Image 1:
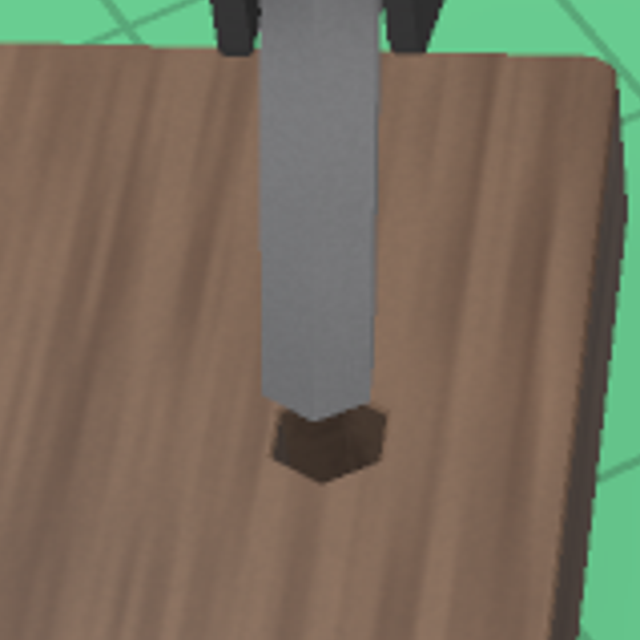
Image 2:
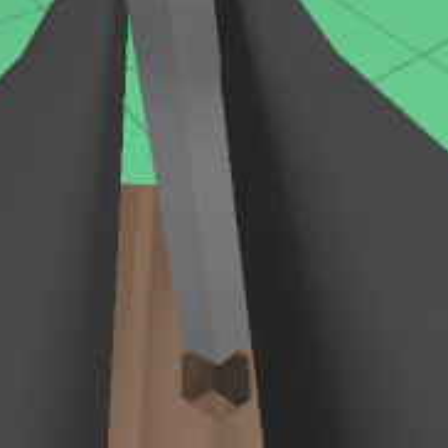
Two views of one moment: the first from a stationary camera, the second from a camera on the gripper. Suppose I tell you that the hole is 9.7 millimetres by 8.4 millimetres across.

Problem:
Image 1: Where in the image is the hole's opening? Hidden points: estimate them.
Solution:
(329, 434)
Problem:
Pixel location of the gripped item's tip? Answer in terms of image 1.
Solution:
(318, 380)
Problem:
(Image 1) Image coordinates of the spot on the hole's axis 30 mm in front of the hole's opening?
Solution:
(286, 161)
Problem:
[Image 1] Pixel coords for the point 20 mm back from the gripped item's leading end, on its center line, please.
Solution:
(319, 197)
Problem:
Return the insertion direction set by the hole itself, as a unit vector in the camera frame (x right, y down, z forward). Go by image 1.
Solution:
[0.03, 0.64, 0.77]
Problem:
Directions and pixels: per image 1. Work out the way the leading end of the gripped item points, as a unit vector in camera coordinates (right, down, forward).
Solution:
[-0.08, 0.64, 0.77]
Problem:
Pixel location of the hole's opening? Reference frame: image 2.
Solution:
(215, 375)
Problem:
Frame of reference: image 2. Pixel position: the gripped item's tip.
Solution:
(215, 327)
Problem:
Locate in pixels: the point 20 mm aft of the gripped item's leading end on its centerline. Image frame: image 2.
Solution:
(200, 210)
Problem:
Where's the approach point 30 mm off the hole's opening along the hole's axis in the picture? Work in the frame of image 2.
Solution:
(221, 201)
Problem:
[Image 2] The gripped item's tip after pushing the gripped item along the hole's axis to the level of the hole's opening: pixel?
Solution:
(214, 366)
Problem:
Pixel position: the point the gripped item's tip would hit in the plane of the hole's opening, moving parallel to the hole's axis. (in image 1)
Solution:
(328, 444)
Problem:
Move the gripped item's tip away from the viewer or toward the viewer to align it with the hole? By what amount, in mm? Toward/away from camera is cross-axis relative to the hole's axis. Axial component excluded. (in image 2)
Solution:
Toward, 1 mm
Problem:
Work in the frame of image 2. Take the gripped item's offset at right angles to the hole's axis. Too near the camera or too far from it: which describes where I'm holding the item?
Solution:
Too far from it.
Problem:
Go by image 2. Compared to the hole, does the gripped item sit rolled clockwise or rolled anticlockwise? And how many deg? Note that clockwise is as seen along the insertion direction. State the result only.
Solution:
Anticlockwise, 2°
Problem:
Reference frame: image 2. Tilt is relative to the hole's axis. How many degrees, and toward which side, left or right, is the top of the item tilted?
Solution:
6 degrees, left
